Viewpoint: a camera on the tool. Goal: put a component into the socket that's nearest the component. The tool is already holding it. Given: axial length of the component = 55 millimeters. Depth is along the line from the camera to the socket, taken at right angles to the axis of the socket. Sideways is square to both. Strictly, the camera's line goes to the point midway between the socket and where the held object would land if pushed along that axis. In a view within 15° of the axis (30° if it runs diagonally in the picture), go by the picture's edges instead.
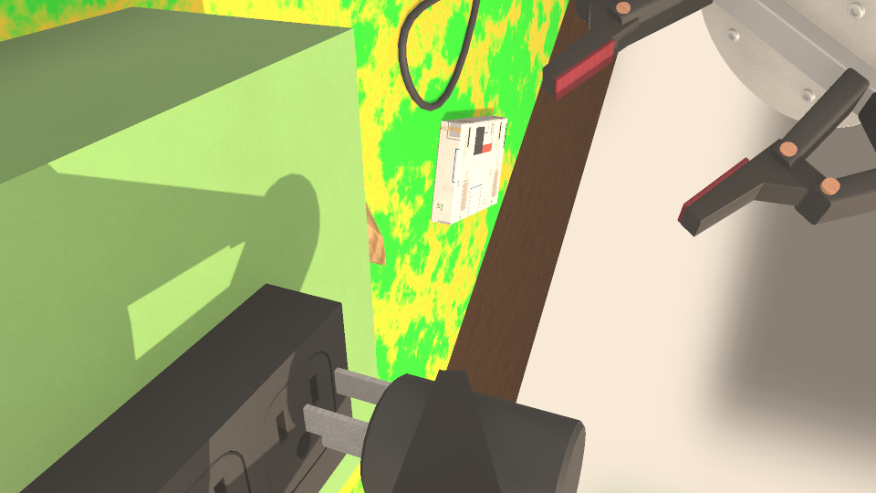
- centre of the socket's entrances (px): [302, 425]
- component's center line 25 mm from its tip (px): [426, 447]
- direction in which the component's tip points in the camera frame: [-0.92, -0.18, 0.35]

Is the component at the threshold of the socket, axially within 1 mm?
no
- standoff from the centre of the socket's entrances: 4.1 mm
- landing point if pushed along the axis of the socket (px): [307, 410]
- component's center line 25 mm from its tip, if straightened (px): [426, 448]

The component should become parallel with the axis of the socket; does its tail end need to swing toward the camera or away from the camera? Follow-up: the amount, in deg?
0 degrees

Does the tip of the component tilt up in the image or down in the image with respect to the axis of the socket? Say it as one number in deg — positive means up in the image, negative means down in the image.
-1

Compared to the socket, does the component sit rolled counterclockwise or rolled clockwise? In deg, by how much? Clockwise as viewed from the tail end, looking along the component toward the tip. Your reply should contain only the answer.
0 degrees
